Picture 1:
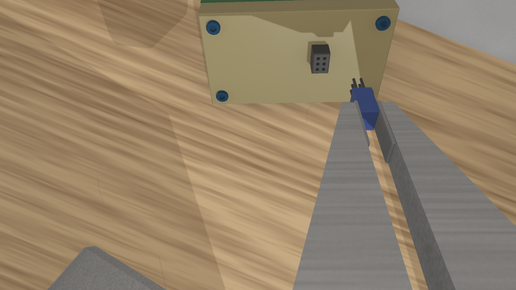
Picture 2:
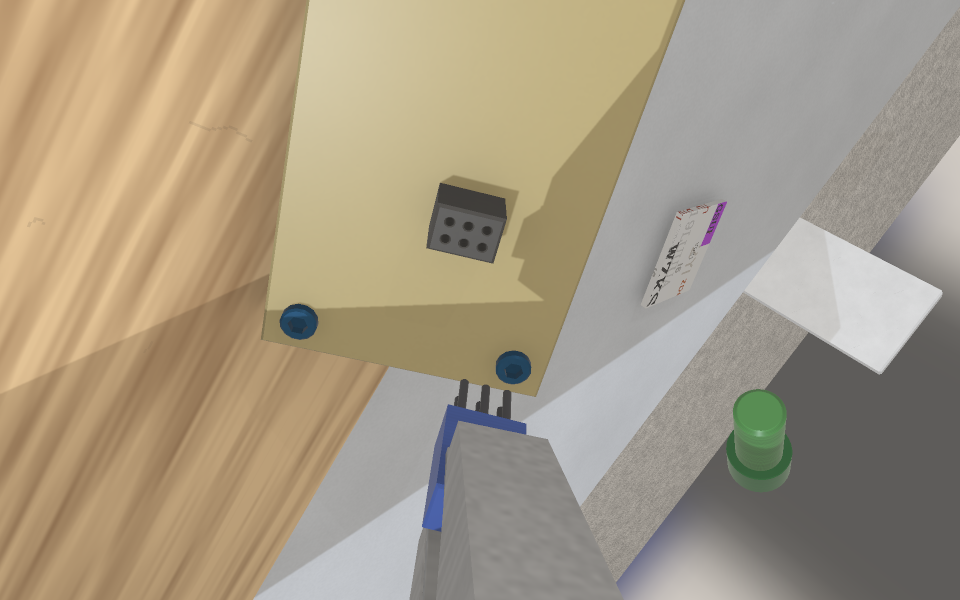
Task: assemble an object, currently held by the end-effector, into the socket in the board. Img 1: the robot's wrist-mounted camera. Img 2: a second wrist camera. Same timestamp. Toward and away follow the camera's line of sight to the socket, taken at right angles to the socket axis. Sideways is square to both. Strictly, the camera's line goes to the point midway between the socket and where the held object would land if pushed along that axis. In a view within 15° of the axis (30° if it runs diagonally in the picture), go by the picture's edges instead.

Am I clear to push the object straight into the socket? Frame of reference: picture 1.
Not yet. Swing the object's tail end 3 deg nearer to the camera, pivoting on its leading end. Shift the object 10.5 mm to the left and 1.4 mm further from the camera. Then guide it straight in.

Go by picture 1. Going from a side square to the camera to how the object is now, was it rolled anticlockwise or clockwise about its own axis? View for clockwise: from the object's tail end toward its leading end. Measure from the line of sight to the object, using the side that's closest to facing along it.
clockwise
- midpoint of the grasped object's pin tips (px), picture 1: (355, 84)
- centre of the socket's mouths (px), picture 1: (320, 64)
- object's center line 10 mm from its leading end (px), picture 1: (361, 103)
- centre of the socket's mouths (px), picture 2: (466, 235)
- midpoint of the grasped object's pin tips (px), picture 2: (482, 396)
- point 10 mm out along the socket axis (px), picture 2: (465, 270)
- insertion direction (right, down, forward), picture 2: [0.00, -0.51, 0.86]
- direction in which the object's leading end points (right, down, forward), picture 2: [0.06, -0.51, 0.86]
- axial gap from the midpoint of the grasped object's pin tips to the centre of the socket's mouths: 21.3 mm
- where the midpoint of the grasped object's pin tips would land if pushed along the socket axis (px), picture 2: (481, 302)
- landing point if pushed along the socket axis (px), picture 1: (346, 53)

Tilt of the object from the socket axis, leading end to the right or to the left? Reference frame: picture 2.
right
